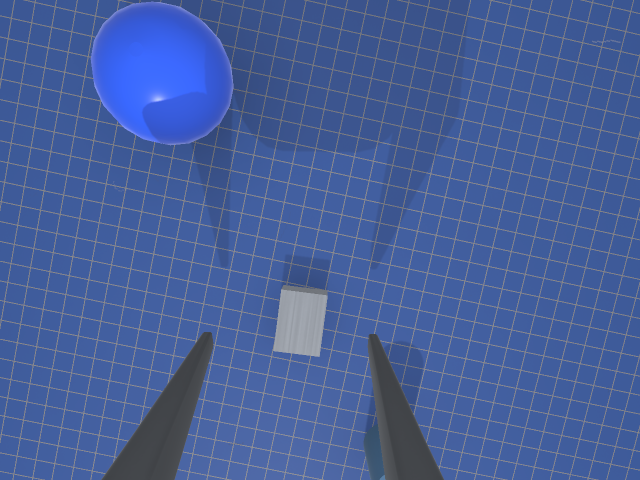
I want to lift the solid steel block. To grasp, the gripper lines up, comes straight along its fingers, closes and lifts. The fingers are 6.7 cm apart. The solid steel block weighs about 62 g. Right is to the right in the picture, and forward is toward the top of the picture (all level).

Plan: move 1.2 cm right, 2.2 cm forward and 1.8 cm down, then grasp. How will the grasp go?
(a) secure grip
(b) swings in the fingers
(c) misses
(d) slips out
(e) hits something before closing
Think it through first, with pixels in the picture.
Open fingertips: (246, 280) and (387, 282)
Their height above the table: 0.9 cm
Way in: clear.
The fingers overlap it by 0.6 cm from their tips.
They meet a corner or a slope.
That's too steep for friction to hold.
Answer: d
